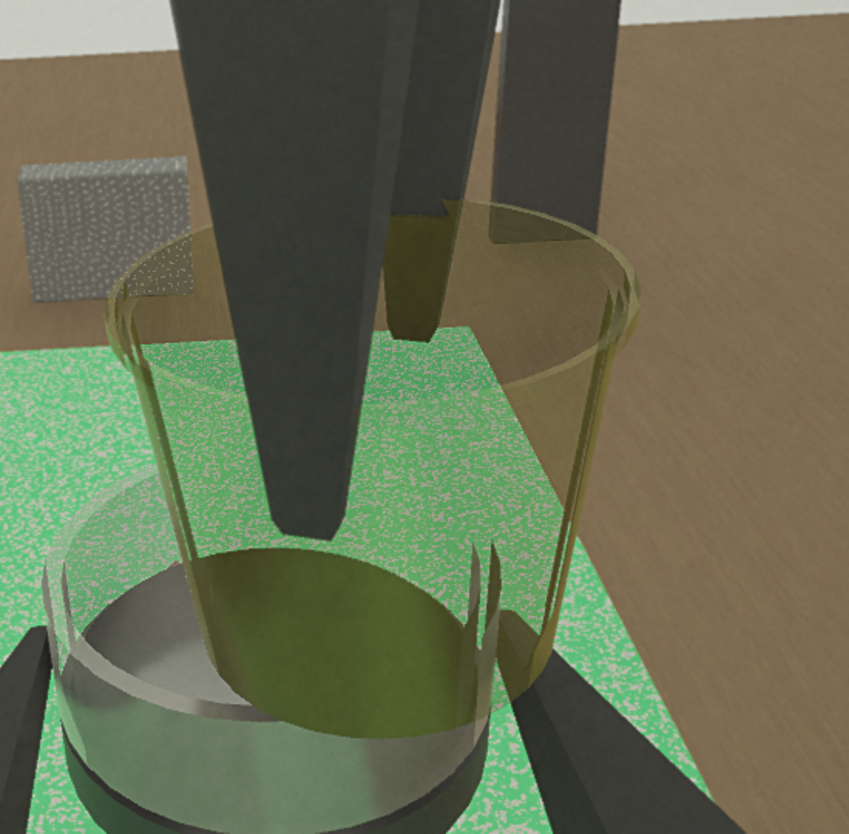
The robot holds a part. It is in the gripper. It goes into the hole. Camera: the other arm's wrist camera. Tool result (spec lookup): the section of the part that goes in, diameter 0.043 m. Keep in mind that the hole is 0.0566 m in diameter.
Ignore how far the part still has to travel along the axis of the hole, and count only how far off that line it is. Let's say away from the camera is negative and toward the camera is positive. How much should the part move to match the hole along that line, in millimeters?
-15.1 mm

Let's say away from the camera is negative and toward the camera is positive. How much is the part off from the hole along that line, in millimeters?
+15.1 mm

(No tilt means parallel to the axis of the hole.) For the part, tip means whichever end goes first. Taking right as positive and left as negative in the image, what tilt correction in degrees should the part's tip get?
-2°

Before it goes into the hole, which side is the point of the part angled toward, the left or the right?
It's angled toward the right.

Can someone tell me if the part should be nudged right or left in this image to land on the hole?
It should be nudged left.
